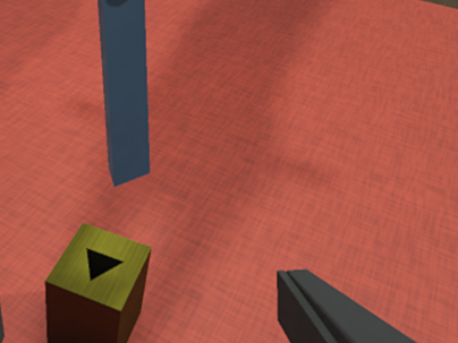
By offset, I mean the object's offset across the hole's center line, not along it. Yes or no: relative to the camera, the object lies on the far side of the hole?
Yes
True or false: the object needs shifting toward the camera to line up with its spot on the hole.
True
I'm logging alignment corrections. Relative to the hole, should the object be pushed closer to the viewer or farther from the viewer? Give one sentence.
It should be pushed closer to the viewer.
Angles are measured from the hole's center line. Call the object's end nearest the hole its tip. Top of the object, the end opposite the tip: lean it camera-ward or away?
Camera-ward
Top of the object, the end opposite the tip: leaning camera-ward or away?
Away
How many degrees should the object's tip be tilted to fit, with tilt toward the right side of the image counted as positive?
-8°
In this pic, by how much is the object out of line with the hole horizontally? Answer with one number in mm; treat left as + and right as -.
-4.2 mm
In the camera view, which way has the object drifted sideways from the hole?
To the right
